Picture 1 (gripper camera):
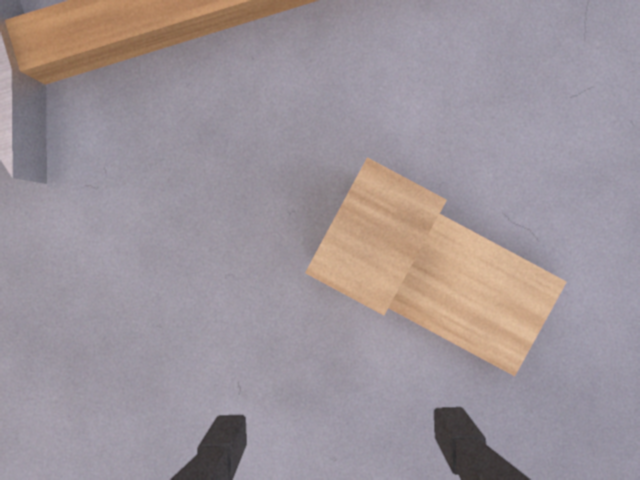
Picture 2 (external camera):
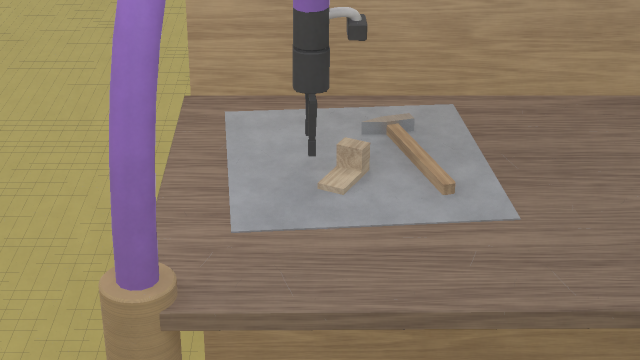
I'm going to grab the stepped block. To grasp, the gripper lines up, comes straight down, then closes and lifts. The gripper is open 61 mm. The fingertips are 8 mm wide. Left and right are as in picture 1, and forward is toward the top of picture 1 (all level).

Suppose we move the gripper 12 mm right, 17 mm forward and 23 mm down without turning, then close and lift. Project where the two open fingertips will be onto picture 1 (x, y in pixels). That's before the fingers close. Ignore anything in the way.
[290, 360] and [454, 354]

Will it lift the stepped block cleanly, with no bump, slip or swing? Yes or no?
No
